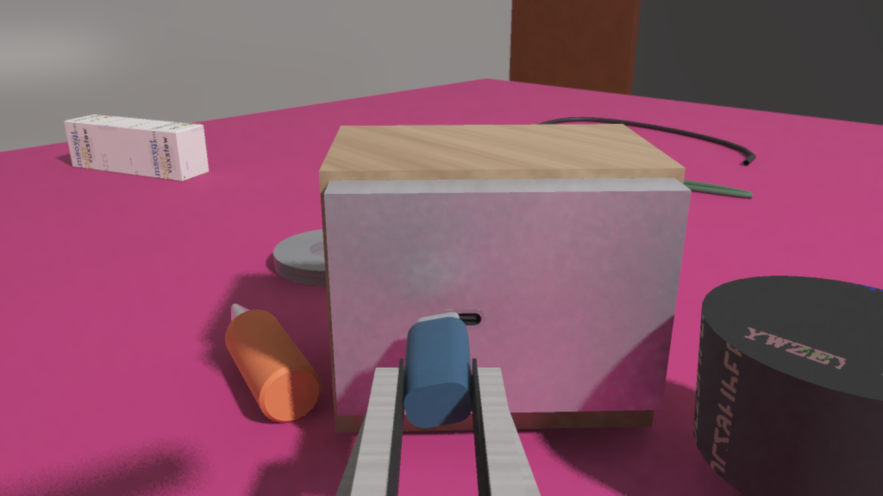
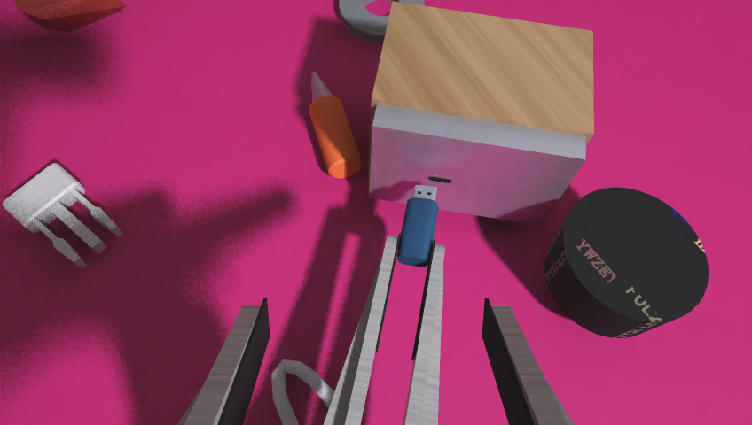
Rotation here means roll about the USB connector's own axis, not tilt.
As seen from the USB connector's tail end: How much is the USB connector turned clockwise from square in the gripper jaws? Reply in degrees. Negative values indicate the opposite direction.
-11
